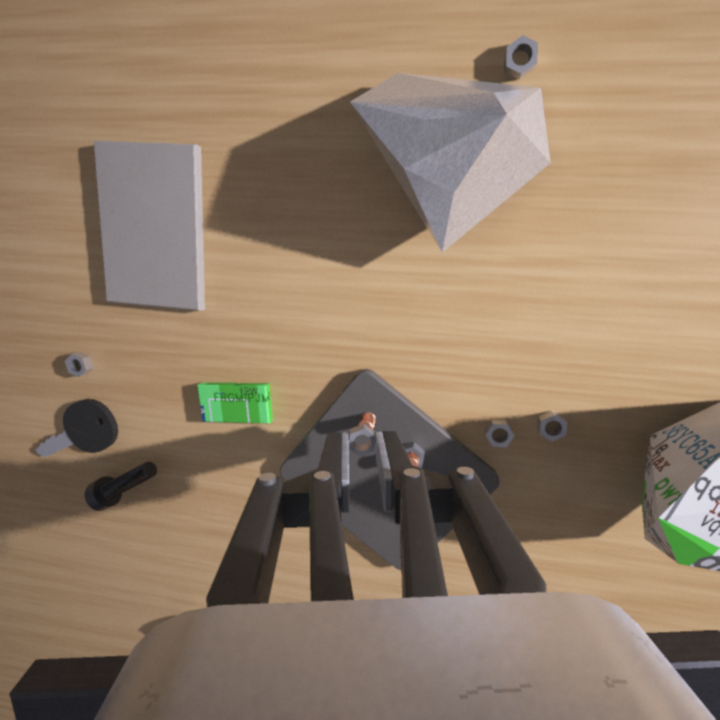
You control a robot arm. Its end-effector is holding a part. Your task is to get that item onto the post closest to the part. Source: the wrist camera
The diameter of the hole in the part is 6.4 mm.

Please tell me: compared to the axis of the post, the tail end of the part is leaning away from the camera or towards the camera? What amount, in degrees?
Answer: Towards, 4.7 degrees
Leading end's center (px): (361, 437)
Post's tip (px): (365, 427)
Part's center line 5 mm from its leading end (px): (362, 442)
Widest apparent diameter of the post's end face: 15 px
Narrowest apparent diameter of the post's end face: 13 px
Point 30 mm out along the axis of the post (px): (351, 463)
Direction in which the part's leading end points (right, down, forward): [-0.04, -0.22, 0.97]
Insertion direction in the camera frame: [0.16, -0.23, 0.96]
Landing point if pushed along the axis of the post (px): (365, 428)
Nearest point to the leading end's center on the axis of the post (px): (361, 437)
